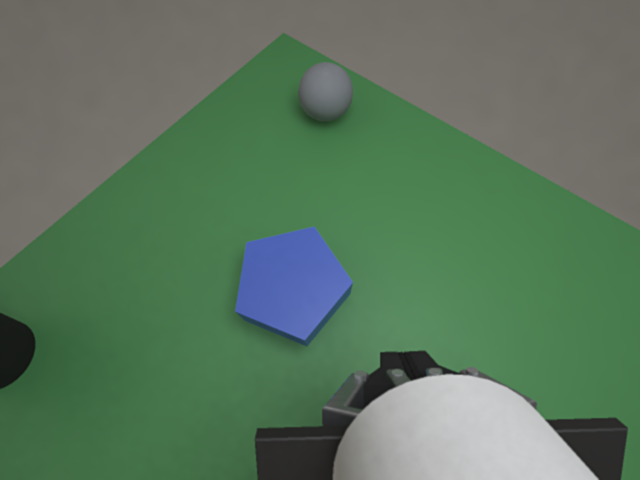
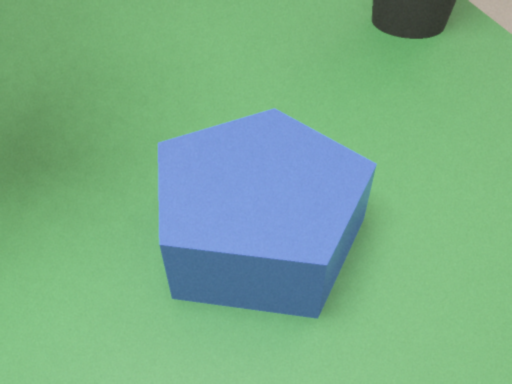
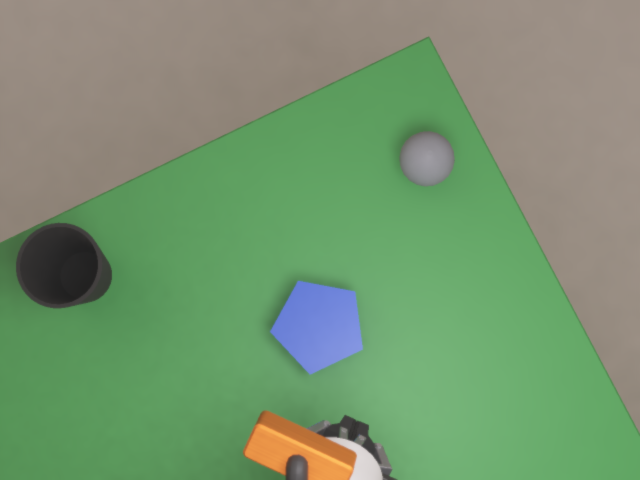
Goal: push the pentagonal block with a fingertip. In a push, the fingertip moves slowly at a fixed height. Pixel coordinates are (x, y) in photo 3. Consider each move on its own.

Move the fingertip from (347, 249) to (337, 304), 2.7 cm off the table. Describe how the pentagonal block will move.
It slides, and turns clockwise by about 15° (seen from above).

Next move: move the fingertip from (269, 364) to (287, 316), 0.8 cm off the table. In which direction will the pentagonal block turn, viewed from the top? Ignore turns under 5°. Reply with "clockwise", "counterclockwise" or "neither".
clockwise
